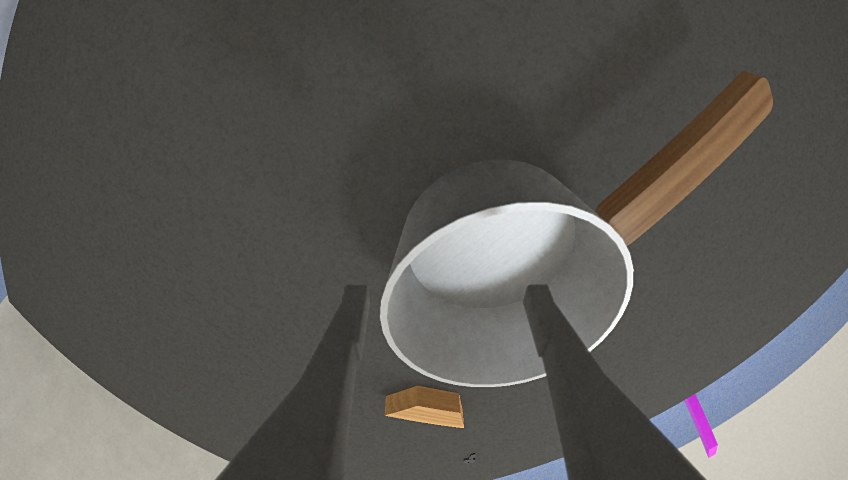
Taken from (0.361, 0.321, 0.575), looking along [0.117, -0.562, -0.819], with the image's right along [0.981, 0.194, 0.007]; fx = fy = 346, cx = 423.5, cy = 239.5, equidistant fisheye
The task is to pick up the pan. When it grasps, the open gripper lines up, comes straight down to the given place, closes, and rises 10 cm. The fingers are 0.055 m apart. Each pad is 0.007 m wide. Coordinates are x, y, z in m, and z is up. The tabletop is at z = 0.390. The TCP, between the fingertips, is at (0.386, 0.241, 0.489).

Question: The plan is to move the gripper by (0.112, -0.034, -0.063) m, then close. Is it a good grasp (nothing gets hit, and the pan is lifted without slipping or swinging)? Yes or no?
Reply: Yes
